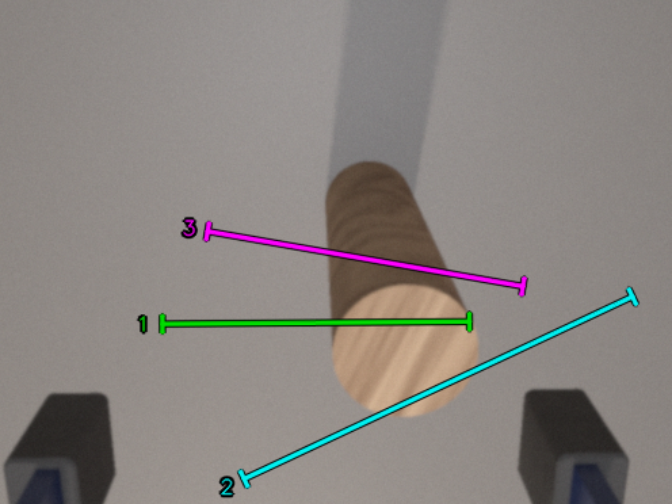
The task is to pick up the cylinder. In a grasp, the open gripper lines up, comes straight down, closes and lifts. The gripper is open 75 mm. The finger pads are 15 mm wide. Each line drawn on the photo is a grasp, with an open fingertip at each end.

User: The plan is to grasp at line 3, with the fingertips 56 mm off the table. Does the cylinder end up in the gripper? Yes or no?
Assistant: Yes
